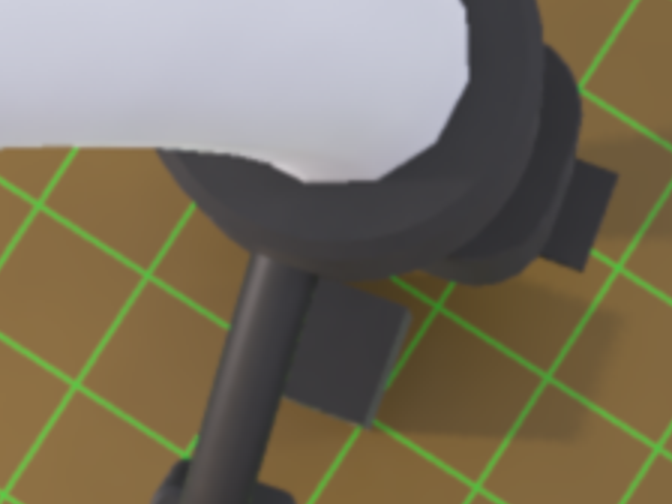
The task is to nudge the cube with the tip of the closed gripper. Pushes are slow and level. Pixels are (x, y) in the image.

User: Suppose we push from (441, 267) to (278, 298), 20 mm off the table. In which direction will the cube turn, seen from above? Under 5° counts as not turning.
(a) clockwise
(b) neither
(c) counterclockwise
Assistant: c
